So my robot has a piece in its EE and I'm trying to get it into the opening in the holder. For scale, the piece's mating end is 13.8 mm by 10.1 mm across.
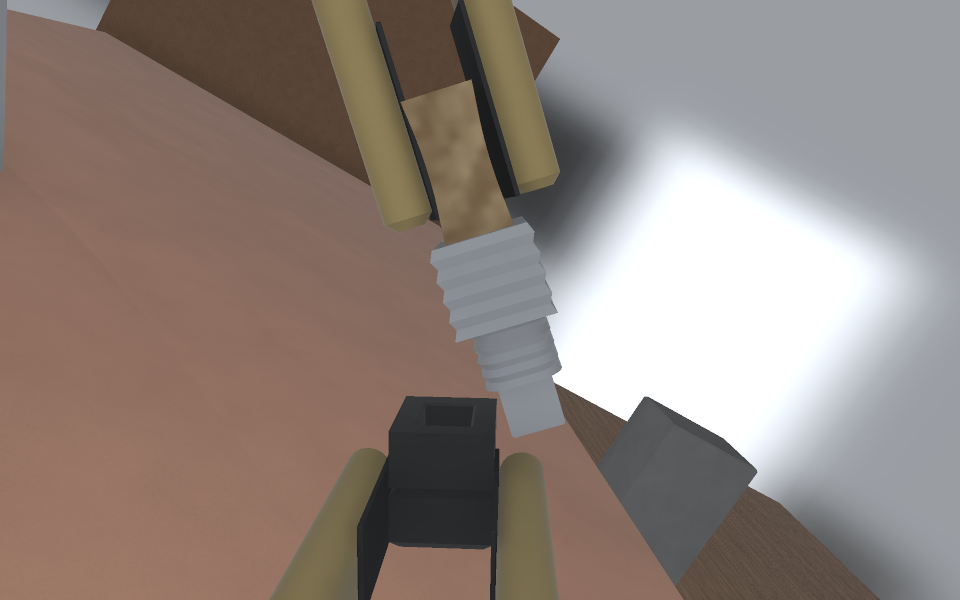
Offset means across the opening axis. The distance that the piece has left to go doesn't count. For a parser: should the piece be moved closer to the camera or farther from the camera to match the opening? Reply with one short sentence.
It should be moved farther from the camera.
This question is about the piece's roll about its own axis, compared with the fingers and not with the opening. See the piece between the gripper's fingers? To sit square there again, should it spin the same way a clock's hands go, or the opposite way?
It should spin the opposite way to a clock's hands, by 10°.
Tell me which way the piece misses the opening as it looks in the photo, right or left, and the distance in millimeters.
Right, 18.0 millimeters
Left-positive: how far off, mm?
-18.0 mm
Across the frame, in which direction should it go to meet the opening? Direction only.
left
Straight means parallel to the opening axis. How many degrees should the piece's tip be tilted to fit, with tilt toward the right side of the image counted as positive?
-18°
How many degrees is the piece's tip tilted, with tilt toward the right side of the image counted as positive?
18°
